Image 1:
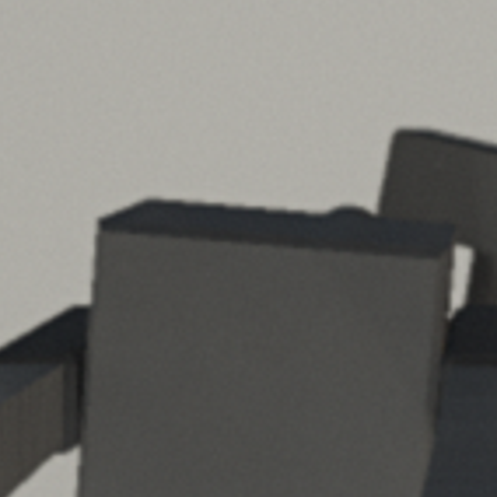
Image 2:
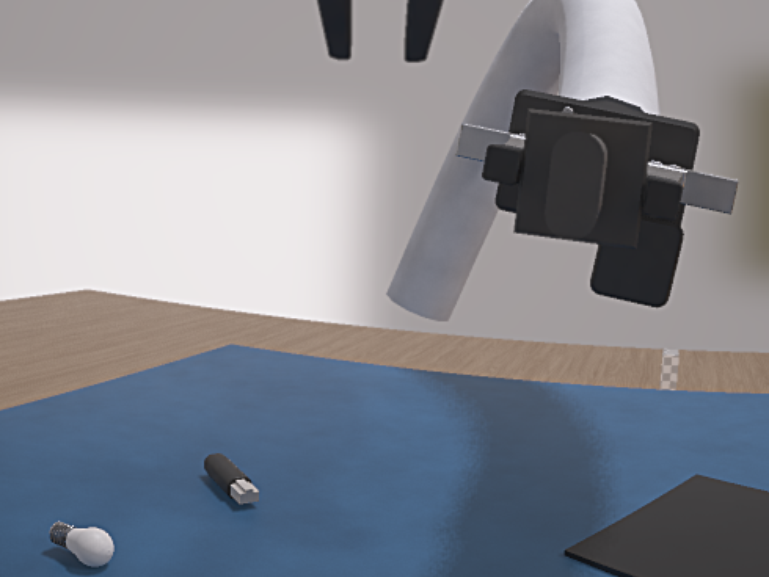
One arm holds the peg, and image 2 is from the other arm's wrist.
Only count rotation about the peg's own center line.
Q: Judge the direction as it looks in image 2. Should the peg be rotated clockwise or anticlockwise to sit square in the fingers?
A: clockwise
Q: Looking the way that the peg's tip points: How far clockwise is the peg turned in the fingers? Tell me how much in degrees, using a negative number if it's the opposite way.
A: 4.8
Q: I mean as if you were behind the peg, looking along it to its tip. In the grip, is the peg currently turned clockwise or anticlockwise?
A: clockwise
